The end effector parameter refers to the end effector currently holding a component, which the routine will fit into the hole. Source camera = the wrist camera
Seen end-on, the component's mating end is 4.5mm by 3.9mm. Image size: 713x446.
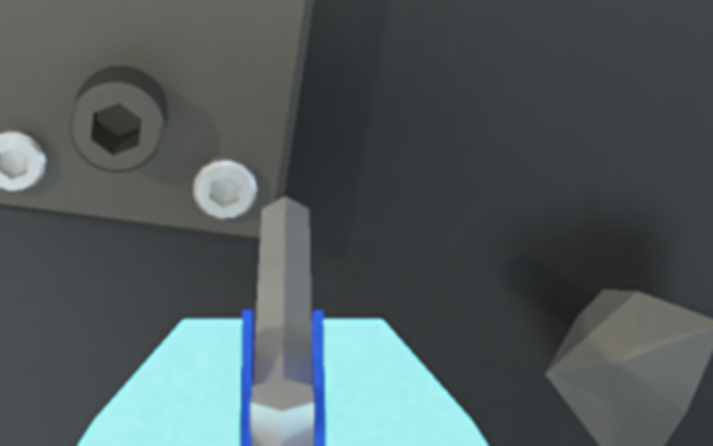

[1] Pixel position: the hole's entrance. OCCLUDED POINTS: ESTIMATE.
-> (116,129)
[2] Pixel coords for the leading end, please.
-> (285,220)
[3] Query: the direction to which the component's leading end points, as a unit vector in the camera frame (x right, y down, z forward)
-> [0.01, -0.27, 0.96]
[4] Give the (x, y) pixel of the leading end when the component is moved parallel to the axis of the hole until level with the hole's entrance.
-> (284,174)
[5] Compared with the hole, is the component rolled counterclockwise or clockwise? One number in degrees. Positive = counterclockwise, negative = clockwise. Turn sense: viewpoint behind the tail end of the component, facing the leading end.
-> 8.2
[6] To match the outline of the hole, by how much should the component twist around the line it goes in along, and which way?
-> Clockwise, 8.2°.
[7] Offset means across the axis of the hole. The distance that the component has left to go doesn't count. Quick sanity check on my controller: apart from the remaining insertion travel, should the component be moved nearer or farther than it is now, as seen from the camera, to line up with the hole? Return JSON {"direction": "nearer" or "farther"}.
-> {"direction": "nearer"}
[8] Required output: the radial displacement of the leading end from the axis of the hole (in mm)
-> 15.3 mm
